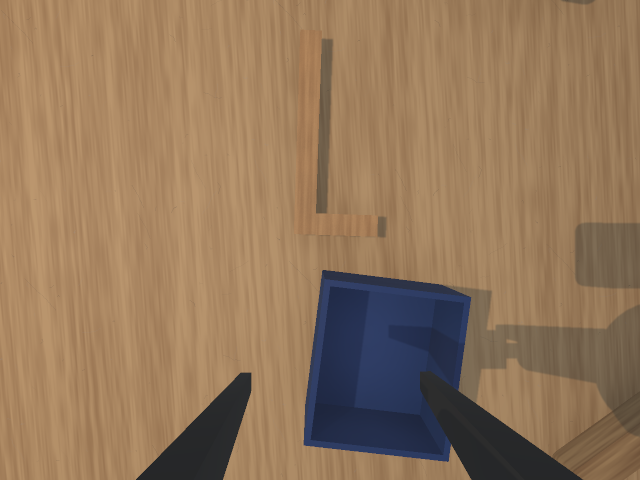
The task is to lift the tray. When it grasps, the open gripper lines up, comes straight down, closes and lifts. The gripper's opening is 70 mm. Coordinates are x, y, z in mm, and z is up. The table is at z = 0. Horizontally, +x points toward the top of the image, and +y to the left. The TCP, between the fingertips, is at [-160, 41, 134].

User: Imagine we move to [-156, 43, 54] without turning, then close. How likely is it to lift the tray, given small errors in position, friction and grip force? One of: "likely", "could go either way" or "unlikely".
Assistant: could go either way
